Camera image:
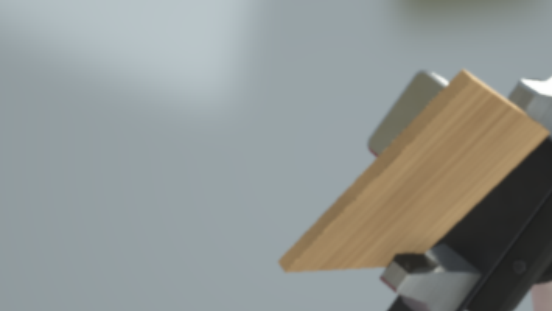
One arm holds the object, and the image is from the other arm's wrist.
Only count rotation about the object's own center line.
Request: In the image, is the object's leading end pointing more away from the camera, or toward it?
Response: Toward
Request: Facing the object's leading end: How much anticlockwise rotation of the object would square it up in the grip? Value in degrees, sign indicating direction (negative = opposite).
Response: 11
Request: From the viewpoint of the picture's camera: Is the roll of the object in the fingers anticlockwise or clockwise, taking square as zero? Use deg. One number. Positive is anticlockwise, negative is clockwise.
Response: -11
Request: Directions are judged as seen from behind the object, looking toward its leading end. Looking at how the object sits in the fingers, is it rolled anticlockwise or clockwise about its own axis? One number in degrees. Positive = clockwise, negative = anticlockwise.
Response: -11
